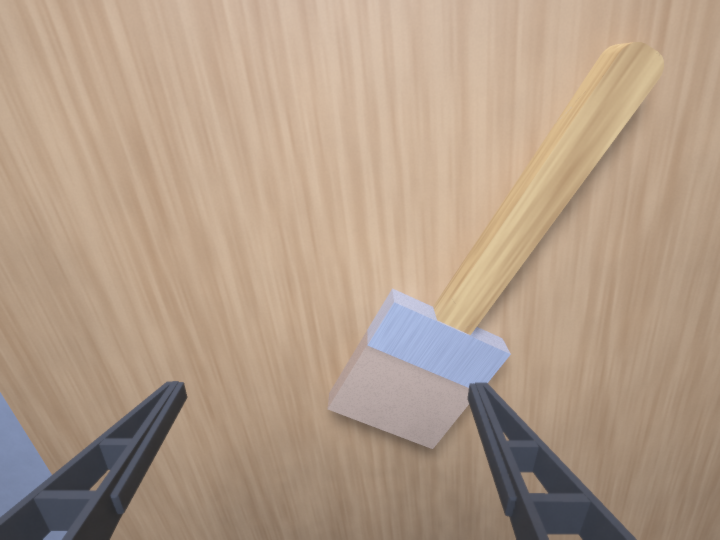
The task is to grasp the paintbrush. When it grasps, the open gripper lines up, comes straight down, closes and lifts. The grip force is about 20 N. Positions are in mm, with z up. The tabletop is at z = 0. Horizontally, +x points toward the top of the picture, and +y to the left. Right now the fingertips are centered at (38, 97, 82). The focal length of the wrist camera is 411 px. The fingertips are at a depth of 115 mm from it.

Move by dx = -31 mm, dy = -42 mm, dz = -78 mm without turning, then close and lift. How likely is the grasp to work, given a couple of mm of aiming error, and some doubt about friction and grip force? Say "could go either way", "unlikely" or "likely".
likely
